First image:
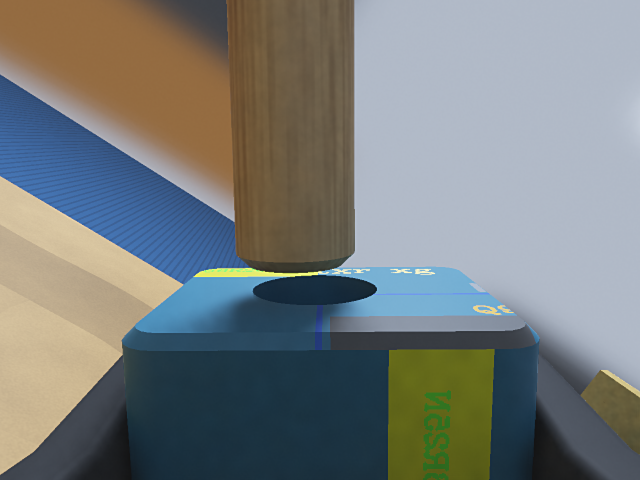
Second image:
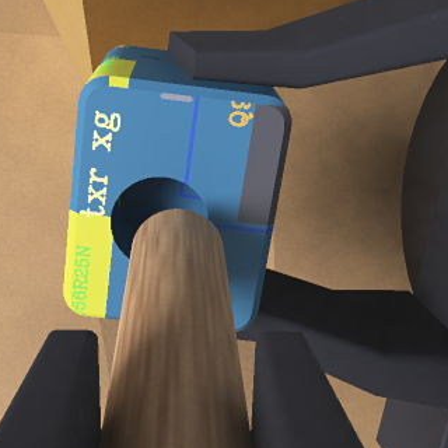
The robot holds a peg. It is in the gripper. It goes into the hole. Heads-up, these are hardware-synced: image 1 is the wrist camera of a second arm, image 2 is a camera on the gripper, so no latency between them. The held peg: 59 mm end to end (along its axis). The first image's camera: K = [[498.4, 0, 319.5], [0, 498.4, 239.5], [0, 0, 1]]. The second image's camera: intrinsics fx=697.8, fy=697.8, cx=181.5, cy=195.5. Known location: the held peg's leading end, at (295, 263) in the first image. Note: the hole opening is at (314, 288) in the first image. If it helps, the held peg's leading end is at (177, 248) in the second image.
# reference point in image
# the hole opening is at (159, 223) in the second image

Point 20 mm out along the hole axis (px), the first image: (312, 114)
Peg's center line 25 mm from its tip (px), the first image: (291, 27)
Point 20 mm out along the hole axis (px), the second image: (155, 284)
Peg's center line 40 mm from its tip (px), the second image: (176, 425)
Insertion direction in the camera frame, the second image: [0.00, -0.33, 0.94]
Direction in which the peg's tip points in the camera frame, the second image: [0.00, -0.33, 0.94]
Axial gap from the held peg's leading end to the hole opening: 4 mm
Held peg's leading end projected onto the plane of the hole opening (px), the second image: (177, 238)
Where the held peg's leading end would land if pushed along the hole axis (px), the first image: (296, 294)
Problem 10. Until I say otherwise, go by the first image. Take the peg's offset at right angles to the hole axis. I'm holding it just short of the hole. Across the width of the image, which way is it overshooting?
To the left.
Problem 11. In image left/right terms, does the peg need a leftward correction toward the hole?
No
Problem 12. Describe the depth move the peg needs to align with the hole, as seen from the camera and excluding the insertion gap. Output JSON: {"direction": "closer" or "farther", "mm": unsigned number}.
{"direction": "farther", "mm": 3}
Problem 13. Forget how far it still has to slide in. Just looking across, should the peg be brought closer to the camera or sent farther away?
farther away
